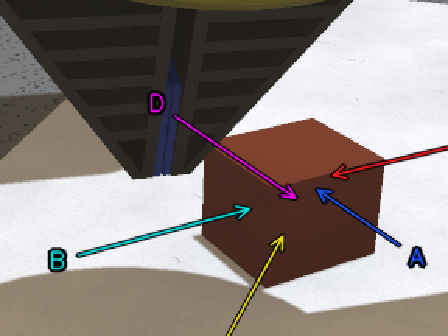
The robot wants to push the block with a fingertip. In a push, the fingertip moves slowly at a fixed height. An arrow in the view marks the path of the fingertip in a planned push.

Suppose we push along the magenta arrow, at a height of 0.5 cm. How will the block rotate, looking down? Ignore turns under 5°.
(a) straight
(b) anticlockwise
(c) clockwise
c
